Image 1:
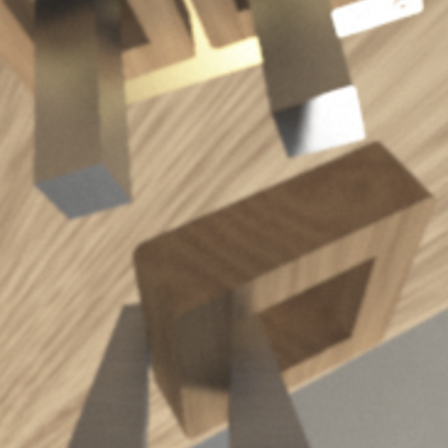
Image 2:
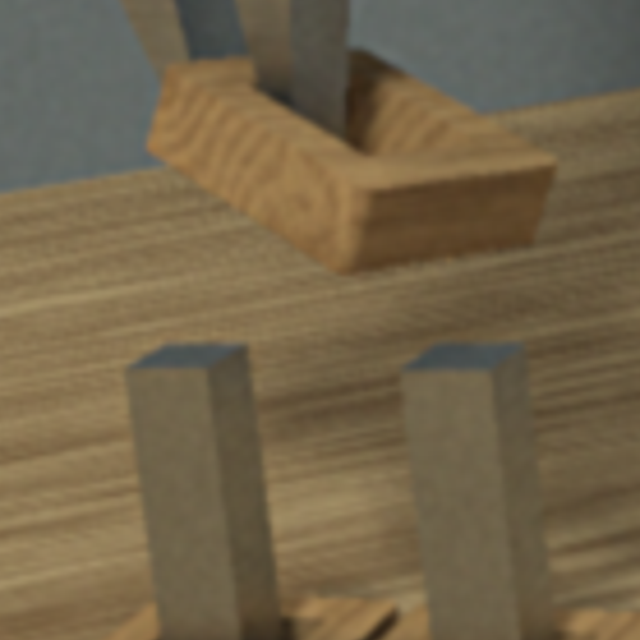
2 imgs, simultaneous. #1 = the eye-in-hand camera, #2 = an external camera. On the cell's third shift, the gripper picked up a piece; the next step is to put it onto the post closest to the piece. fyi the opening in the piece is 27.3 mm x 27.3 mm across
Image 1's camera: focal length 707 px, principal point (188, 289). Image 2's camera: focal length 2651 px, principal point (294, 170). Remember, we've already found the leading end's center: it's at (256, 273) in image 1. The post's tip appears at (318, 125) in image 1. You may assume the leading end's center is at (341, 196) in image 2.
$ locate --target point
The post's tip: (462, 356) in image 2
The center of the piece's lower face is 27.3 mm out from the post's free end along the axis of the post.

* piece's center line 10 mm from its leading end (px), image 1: (285, 312)
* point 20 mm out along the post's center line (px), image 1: (338, 210)
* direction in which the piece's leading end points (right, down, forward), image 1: [-0.47, -0.72, 0.51]
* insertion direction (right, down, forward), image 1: [-0.09, -0.89, 0.45]
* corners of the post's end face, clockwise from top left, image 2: (399, 370), (436, 343), (525, 343), (490, 370)
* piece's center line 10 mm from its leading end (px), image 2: (356, 139)
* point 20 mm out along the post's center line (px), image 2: (449, 235)
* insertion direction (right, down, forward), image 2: [0.12, 0.98, 0.18]
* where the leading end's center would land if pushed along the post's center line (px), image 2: (360, 360)
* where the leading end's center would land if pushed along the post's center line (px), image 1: (237, 156)
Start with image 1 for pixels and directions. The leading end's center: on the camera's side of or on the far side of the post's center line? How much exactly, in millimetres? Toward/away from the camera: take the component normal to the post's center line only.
4.1 mm to the far side
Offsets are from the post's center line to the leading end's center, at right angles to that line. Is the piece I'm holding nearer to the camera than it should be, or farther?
It's farther than it should be.
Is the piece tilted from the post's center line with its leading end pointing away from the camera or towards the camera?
away
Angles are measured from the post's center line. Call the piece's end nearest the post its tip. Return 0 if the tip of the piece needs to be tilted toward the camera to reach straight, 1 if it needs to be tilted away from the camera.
0
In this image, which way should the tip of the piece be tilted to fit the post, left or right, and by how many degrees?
Right, 24 degrees
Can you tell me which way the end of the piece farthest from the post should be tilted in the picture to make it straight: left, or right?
Left
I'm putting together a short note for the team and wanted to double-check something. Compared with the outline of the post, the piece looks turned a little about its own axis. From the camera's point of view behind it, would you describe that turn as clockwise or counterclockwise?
Clockwise
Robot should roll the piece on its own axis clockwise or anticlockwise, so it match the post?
anticlockwise
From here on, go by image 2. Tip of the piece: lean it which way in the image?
Right
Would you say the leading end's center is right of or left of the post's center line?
left
